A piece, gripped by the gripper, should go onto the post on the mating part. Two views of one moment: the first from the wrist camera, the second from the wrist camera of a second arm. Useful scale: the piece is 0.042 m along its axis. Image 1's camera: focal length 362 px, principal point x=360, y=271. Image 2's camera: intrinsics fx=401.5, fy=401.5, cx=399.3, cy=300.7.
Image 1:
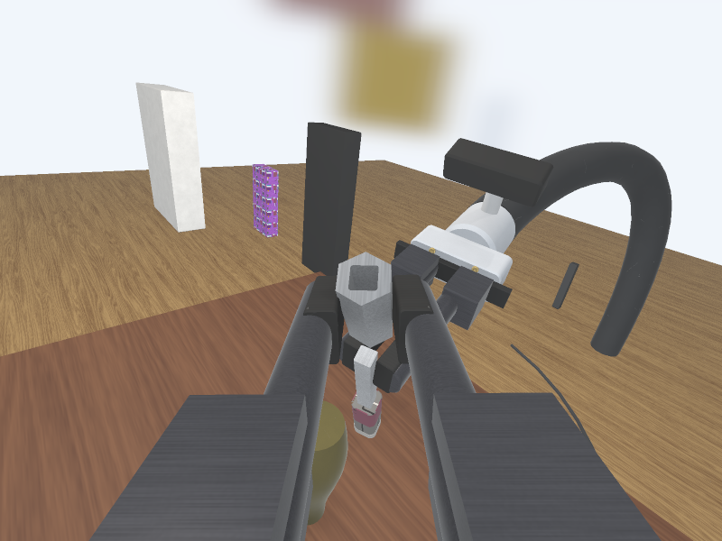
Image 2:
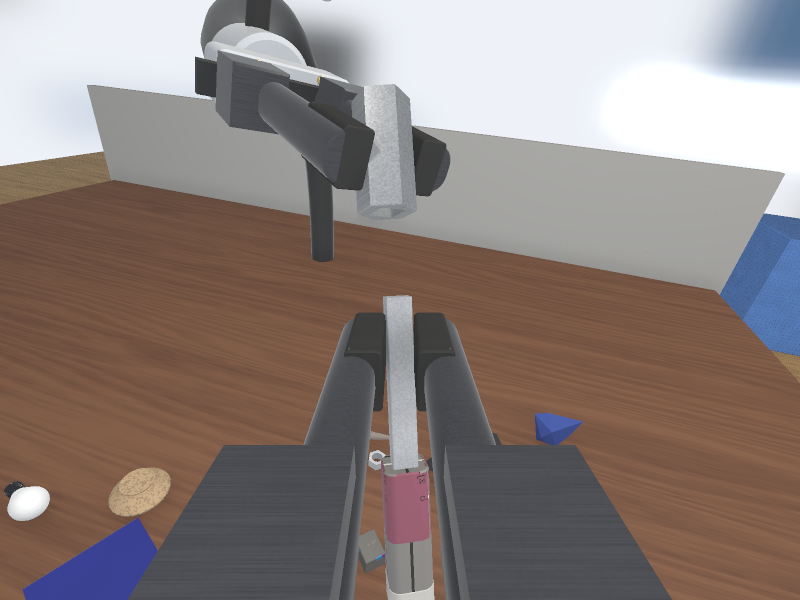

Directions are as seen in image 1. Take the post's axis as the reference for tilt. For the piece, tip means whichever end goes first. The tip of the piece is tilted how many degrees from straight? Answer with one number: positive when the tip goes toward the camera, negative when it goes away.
-7.4°
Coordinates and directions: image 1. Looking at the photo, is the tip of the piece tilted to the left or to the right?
To the right.
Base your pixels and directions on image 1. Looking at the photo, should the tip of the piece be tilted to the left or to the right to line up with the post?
To the left.
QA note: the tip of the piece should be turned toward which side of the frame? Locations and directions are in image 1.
Left
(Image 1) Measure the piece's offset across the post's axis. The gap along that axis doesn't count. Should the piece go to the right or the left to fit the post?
It should go to the left.
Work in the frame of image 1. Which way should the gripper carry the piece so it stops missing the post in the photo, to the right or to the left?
It should carry it to the left.
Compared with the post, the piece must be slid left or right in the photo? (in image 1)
Left
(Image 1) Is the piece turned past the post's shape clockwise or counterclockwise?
counterclockwise
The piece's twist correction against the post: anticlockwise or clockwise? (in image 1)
The twist correction is clockwise.
